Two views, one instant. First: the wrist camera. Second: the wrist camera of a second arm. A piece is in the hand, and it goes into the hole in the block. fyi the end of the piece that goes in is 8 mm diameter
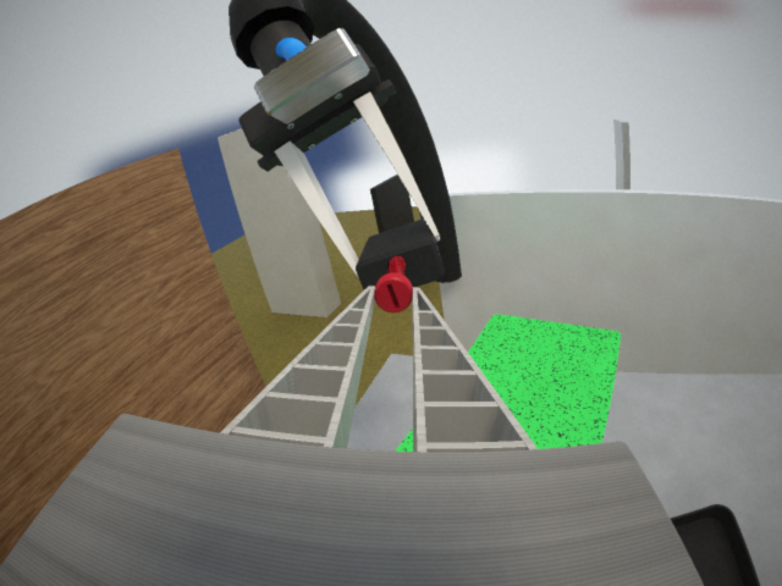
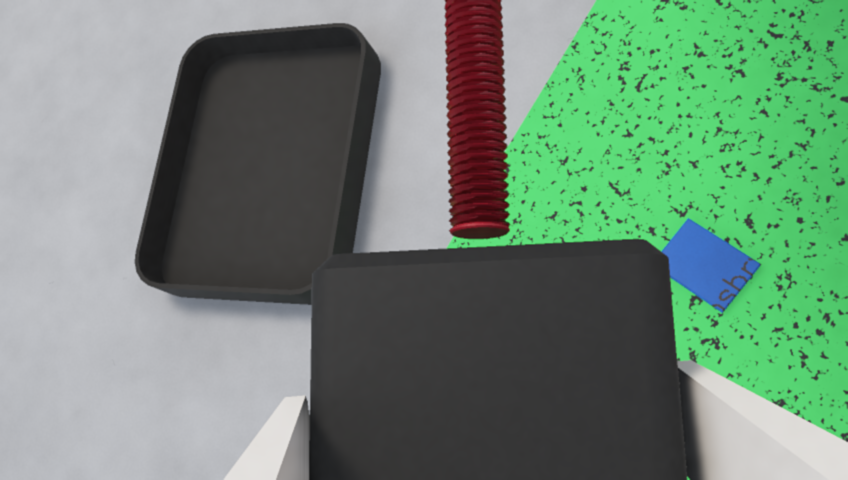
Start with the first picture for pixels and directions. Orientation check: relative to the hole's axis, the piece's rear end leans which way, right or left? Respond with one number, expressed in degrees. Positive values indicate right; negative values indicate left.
0
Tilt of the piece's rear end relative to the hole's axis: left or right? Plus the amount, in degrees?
0°
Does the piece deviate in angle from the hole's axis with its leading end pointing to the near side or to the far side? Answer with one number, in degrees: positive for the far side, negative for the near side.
+1
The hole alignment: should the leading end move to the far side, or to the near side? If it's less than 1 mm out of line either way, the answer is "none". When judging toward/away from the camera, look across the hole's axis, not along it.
Far side
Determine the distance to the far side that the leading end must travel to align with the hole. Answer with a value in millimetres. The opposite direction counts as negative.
+2.5
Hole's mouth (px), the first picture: (396, 266)
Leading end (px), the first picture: (397, 263)
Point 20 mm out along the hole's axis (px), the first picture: (395, 279)
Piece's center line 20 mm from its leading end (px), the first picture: (395, 275)
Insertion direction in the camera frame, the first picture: [0.04, -0.36, 0.93]
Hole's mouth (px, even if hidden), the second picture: (491, 255)
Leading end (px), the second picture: (479, 233)
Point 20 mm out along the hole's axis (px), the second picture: (486, 110)
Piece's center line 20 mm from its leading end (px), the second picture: (475, 86)
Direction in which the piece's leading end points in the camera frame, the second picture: [0.01, 0.98, -0.20]
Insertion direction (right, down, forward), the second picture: [0.01, 0.98, -0.21]
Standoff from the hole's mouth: 2.5 mm
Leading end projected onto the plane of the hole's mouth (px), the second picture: (480, 252)
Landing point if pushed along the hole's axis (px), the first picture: (397, 261)
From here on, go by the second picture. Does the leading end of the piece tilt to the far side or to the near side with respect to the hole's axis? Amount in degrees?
1° to the far side
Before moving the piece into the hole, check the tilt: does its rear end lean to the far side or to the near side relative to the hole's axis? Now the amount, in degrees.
1° to the near side
